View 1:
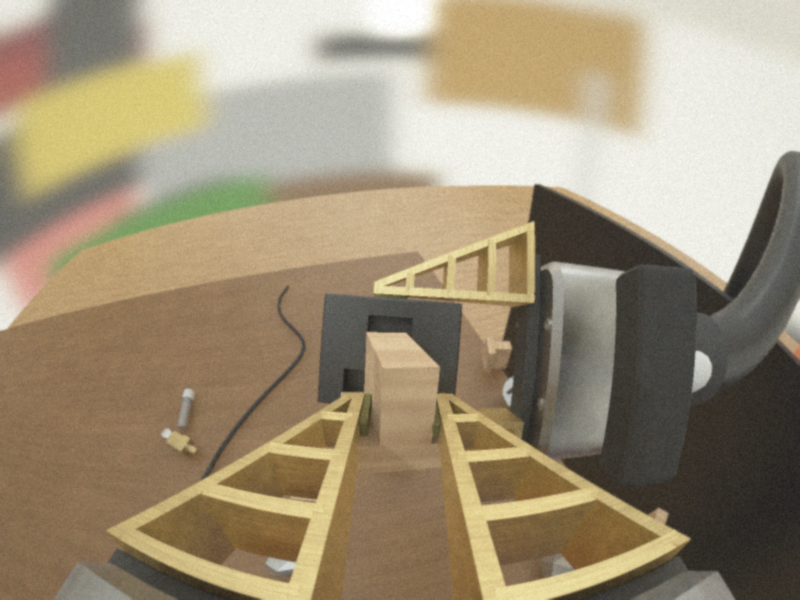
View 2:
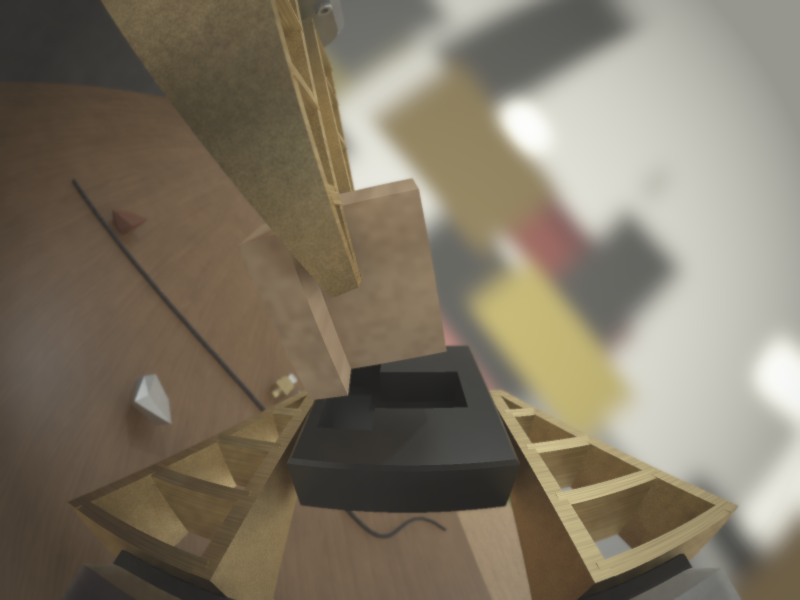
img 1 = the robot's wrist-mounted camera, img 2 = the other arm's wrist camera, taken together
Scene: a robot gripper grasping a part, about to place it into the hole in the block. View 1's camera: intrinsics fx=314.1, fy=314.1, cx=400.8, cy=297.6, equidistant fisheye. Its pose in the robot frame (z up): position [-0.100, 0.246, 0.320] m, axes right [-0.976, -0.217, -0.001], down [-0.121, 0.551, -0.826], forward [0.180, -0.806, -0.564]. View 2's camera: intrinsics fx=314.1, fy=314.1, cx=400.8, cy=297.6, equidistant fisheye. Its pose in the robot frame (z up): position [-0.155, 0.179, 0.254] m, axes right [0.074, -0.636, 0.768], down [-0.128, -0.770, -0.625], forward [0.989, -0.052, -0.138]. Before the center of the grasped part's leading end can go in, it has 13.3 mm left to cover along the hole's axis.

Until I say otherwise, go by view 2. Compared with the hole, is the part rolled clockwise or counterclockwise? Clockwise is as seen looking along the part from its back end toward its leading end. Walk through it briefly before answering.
Across its leading end, its midline runs from [321, 355] to [441, 333]
Matched to the hole, that would run from [322, 353] to [442, 334]
So it's rolled about 2° counterclockwise
So: Counterclockwise
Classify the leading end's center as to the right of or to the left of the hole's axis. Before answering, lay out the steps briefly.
Leading end at [380, 345], hole at [396, 388]
Gap along the axis ≈ 13.3 mm
Pushed straight in, it lands at [381, 388]
Its miss has a component of 15.3 px left
Scale that way ≈ 3.62 px/mm
Offset = 15.3 / 3.62 = 4.2 mm
So: Left
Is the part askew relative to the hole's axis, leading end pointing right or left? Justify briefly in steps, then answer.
Leading end at [380, 345]
10 mm back along its center line: [370, 313]
If it were straight, that would be at [379, 308]
The difference has a component of 8.5 px left
At about 4.07 px/mm, that's 8.5 / 4.07 = 2.1 mm
Its back end leans asin(2.1 / 10) = 12° that way, so its leading end points right
So: Right
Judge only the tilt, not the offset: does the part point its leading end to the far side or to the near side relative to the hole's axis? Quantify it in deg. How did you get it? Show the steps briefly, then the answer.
Leading end at [380, 345]
10 mm back along its center line: [370, 313]
If it were straight, that would be at [379, 308]
The difference has a component of 3.0 px to the near side
At about 1.3 px/mm, that's 3.0 / 1.3 = 2.3 mm
Its back end leans asin(2.3 / 10) = 13° that way, so its leading end points to the far side
So: Far side, 13°
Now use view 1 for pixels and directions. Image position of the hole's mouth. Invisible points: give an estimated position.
[387, 359]
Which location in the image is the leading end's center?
[384, 374]
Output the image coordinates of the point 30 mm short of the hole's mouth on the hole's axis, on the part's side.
[381, 369]
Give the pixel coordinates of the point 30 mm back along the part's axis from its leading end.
[401, 410]
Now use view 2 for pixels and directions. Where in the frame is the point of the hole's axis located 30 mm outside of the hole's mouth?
[396, 282]
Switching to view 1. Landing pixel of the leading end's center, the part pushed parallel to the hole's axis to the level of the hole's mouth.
[386, 369]
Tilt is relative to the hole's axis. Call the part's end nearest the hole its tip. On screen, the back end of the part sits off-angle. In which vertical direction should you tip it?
Up
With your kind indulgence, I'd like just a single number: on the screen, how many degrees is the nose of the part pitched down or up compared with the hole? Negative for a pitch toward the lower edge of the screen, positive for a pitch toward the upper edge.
+12°
